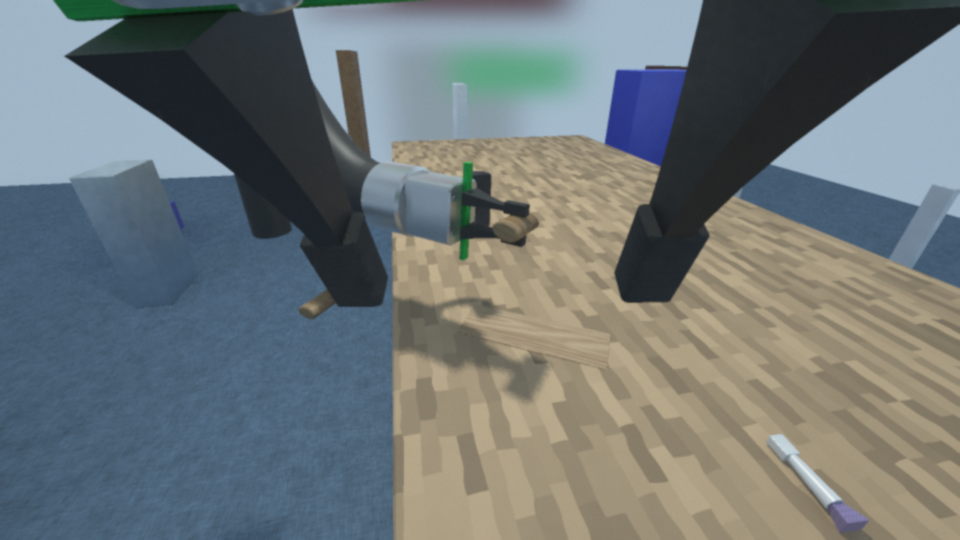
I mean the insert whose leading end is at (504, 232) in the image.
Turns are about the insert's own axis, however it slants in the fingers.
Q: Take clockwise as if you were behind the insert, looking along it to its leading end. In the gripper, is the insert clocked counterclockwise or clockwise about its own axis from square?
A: Counterclockwise
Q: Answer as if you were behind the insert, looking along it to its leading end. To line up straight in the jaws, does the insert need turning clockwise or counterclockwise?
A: Clockwise
